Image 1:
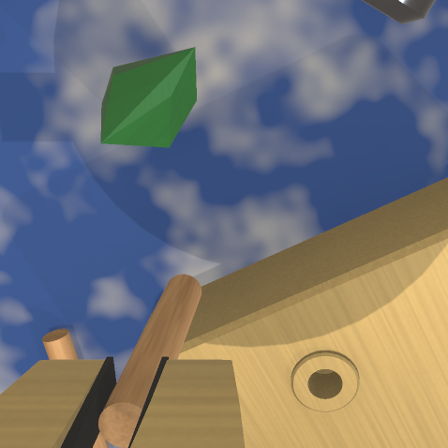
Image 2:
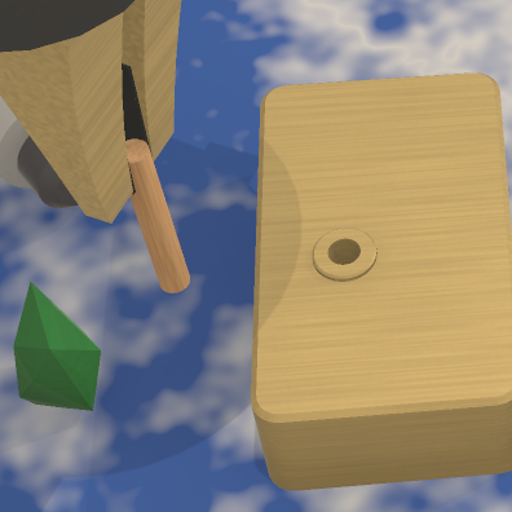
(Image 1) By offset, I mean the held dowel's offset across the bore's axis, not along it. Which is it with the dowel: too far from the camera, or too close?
Too close to the camera, 19 mm.
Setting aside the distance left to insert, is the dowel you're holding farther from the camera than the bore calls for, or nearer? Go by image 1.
Nearer
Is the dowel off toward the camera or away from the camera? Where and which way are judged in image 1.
toward the camera
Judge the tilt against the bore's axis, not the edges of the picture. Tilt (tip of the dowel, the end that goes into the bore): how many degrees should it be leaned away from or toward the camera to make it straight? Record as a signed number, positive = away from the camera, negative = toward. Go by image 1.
-2°
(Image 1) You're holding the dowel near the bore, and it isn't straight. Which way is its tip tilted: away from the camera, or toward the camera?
away
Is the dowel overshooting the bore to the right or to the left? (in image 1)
left
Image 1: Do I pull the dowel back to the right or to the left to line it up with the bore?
right
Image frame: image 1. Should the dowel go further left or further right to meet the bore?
right
